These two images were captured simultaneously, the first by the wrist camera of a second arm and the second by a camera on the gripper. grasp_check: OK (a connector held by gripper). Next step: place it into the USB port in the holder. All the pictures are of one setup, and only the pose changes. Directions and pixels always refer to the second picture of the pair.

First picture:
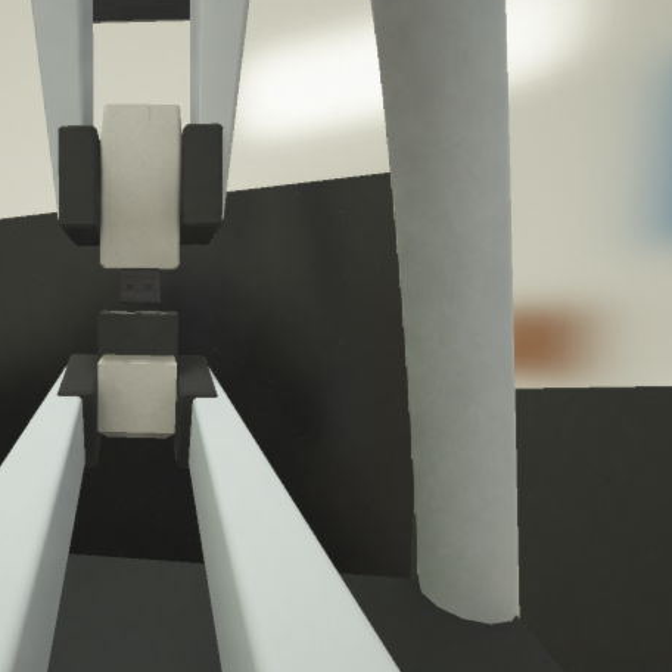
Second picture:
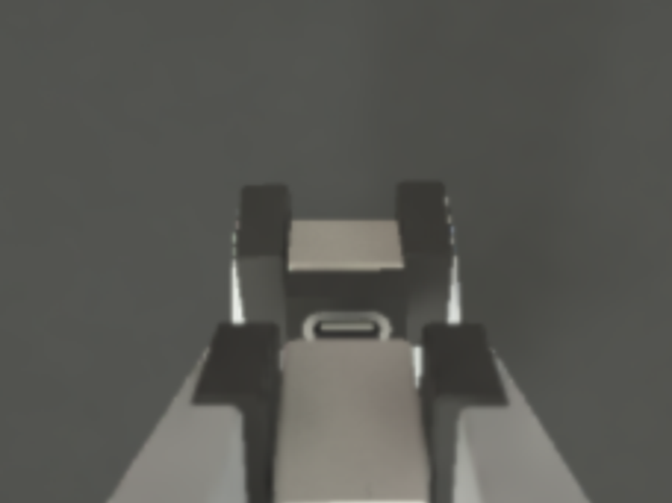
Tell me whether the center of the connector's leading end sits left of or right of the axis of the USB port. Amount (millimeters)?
0.0 mm

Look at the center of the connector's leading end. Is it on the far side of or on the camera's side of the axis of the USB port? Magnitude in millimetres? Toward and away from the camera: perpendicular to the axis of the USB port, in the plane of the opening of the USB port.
0.0 mm

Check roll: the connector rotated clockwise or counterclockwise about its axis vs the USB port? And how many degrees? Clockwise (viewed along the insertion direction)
0°

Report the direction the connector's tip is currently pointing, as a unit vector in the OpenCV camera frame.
[-0.03, -0.54, 0.84]

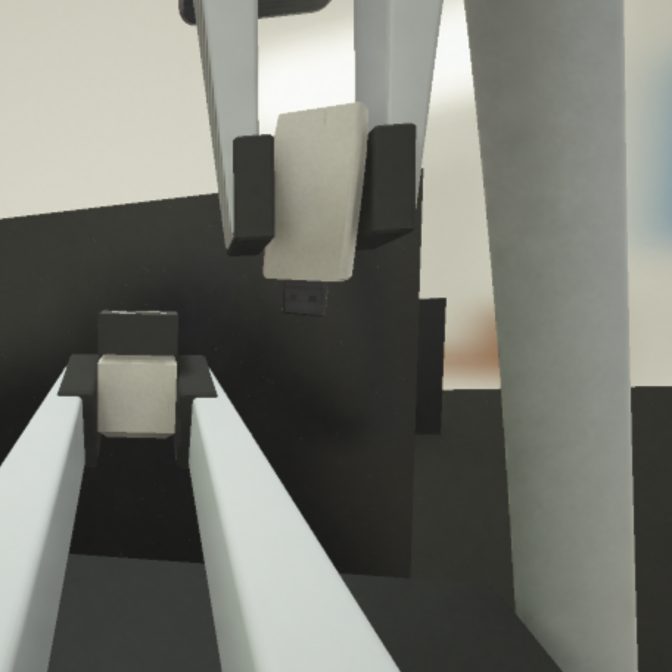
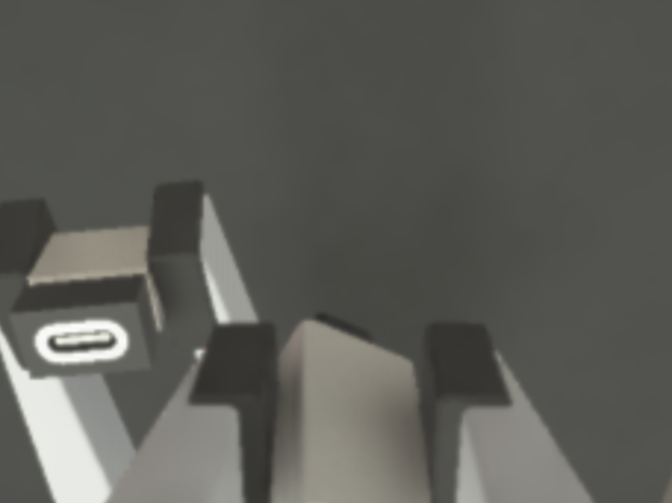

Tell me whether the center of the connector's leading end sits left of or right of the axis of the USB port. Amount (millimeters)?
right, 31.6 mm

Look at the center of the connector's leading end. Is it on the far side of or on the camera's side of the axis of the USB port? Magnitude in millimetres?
camera's side, 7.8 mm

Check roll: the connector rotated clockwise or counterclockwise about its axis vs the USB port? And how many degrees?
clockwise, 33°

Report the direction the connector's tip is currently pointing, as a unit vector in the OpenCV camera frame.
[-0.06, -0.62, 0.78]
